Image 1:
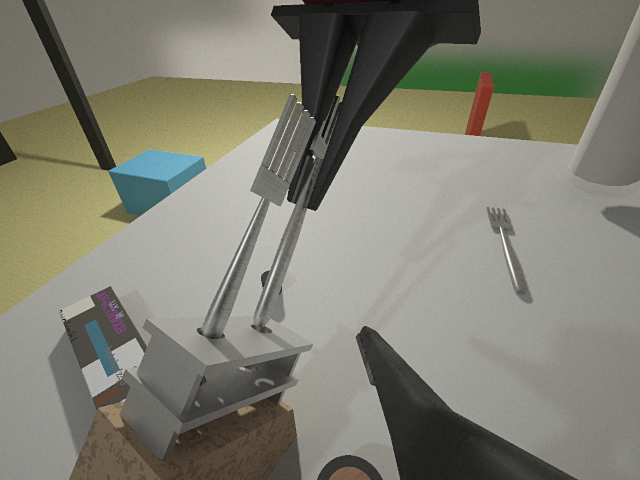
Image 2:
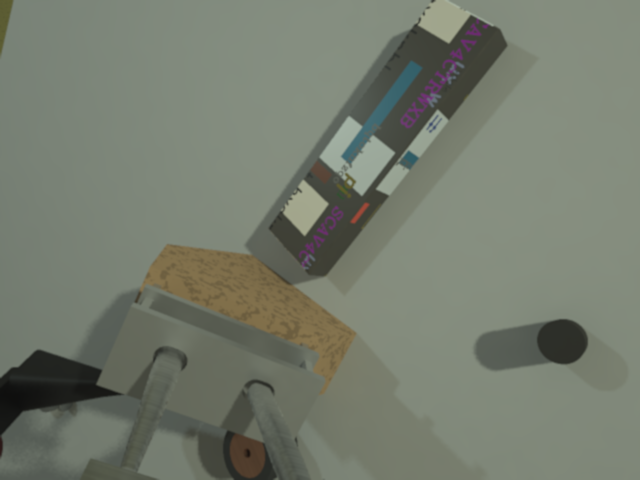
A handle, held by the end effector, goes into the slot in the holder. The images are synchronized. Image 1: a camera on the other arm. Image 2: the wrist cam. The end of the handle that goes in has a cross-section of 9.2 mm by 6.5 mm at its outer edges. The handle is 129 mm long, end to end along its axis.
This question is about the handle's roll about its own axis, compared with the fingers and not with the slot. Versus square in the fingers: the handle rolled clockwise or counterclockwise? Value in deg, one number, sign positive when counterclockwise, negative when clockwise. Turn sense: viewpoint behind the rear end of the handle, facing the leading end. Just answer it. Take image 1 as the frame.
-1
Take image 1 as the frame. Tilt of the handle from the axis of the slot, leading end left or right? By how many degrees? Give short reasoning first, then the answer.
Leading end at (258, 326)
50 mm back along its center line: (293, 229)
If it were straight, that would be at (298, 229)
The difference has a component of 5.2 px left
At about 2.04 px/mm, that's 5.2 / 2.04 = 2.5 mm
Its rear end leans asin(2.5 / 50) = 3° that way, so its leading end points right
Final answer: right, 3°
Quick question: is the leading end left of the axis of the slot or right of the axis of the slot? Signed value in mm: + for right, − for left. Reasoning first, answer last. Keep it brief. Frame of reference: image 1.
Leading end at (258, 326), slot at (261, 328)
Gap along the axis ≈ 0.7 mm
Pushed straight in, it lands at (258, 327)
Its miss has a component of 4.0 px left
Scale that way ≈ 2.1 px/mm
Offset = 4.0 / 2.1 = 1.9 mm
Final answer: -1.9
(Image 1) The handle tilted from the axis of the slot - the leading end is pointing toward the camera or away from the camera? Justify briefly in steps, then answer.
If it were straight, the handle would be seen about 73° from end-on
It's seen about 86° from end-on
Its rear end leans 86 - 73 = 13° away from the camera, so its leading end points toward the camera
Final answer: toward
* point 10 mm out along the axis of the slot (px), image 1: (269, 309)
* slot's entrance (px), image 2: (258, 392)
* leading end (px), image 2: (257, 388)
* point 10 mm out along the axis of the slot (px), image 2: (258, 408)
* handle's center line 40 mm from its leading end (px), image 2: (284, 453)
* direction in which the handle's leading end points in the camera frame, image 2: [-0.32, -0.17, 0.93]
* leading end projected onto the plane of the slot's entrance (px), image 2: (257, 387)
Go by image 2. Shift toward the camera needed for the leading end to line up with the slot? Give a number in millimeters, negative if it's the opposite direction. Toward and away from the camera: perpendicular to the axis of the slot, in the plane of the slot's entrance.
-1.9
